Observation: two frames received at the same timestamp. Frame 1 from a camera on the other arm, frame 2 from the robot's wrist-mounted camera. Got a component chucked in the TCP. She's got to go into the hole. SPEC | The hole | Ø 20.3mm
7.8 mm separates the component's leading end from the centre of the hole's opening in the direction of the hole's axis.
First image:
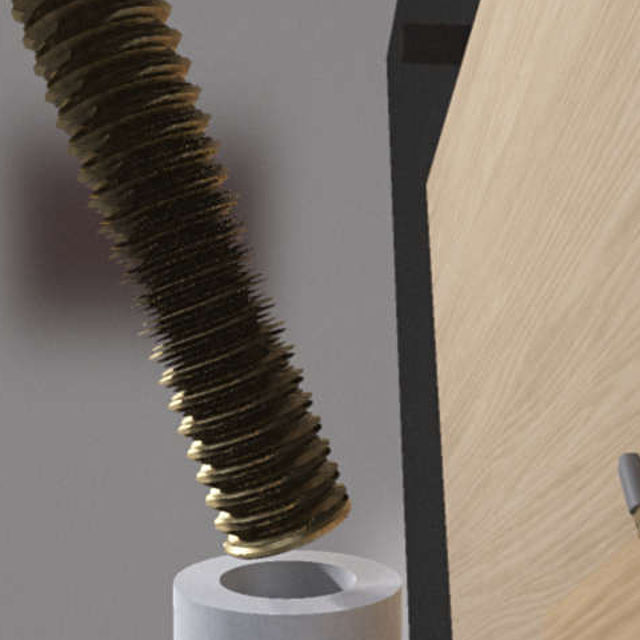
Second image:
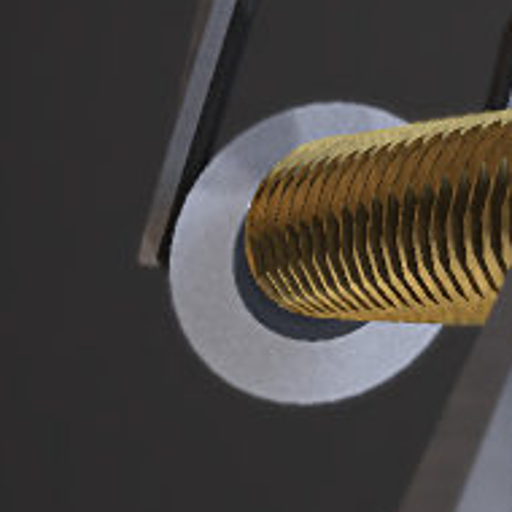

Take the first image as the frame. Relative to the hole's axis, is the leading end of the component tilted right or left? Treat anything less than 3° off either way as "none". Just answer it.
right
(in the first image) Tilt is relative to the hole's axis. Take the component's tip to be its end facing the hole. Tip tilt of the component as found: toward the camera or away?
As found, the tip is tilted 5° away from the camera.
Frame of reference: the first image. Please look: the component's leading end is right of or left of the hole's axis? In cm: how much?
0.0 cm
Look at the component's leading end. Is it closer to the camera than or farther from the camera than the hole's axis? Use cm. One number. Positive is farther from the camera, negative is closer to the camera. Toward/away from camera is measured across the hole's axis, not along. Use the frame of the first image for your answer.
-0.3
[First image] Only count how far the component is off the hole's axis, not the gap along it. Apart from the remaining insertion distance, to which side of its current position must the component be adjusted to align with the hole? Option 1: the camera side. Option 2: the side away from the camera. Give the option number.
2
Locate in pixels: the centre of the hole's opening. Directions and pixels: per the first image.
[287, 578]
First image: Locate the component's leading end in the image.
[290, 530]
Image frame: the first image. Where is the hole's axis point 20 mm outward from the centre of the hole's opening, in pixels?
[286, 444]
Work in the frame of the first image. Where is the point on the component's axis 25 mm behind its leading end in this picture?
[228, 368]
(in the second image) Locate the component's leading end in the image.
[326, 226]
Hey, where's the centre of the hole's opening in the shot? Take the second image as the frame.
[323, 249]
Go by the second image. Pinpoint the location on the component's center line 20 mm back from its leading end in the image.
[399, 222]
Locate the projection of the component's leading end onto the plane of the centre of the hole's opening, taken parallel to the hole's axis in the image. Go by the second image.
[325, 226]
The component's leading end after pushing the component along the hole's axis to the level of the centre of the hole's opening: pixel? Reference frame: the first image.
[290, 583]
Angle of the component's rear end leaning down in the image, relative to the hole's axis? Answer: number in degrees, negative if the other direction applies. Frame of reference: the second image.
-1
